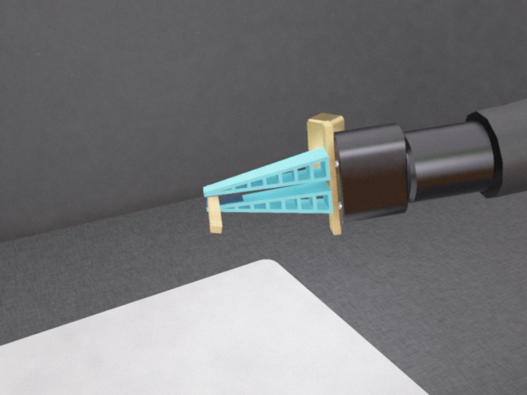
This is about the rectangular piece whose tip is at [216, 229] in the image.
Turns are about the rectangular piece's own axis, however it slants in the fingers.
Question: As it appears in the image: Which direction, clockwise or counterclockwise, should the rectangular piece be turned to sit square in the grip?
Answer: counterclockwise
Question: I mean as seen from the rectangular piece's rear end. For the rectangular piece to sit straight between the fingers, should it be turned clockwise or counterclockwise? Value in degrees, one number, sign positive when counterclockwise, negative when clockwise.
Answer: -15
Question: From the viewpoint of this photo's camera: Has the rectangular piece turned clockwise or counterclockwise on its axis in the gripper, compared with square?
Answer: clockwise
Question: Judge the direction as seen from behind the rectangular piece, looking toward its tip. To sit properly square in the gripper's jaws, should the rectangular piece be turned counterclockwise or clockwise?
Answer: clockwise
